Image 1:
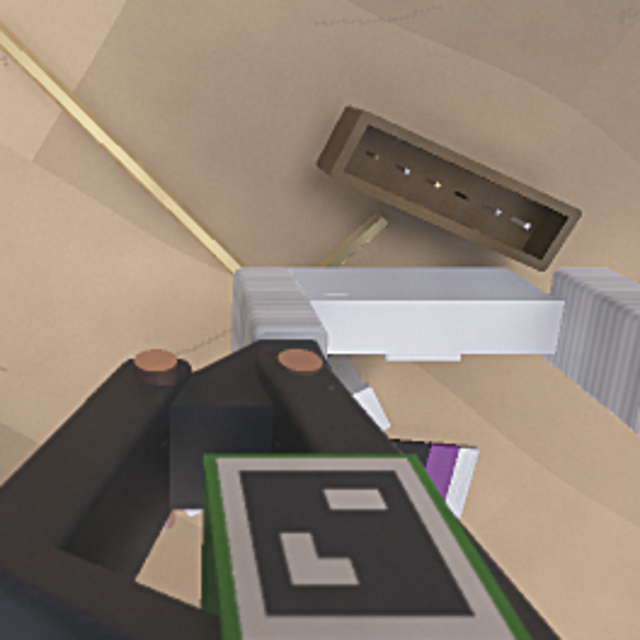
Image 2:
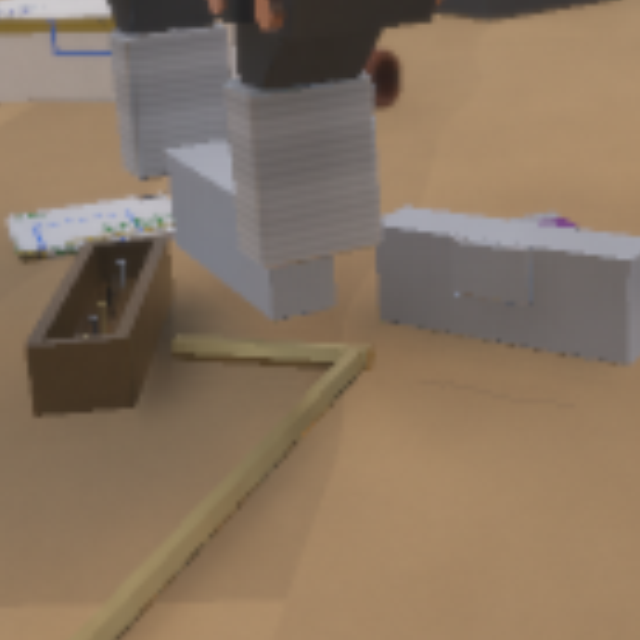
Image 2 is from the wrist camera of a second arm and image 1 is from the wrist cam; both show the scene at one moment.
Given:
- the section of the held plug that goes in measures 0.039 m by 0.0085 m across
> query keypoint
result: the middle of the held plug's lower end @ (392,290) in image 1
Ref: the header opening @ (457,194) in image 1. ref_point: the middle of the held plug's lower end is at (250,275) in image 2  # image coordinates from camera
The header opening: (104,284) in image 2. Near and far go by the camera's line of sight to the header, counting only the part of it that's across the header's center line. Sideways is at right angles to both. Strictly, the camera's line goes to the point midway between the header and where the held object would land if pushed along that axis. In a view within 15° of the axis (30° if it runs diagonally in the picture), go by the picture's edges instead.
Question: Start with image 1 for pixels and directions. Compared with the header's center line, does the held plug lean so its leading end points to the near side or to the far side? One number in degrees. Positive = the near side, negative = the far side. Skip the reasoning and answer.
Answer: 0
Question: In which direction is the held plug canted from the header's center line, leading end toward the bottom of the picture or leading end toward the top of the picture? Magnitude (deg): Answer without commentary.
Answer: 0°
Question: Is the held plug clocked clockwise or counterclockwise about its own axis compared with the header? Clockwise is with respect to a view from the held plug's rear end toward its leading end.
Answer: counterclockwise
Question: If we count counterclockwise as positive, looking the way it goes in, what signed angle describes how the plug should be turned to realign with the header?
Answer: -24°
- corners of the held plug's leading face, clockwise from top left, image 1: (283,267), (506,267), (499,312), (280,312)
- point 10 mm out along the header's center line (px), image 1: (489,210)
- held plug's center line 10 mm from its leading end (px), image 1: (416,315)
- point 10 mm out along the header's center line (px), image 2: (96,213)
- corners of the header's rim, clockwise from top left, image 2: (95,243), (155,239), (114,333), (41,340)
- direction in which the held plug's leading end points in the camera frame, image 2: [0.05, 0.98, 0.21]
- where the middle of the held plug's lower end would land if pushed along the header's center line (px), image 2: (250,276)
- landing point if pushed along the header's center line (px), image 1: (392,289)
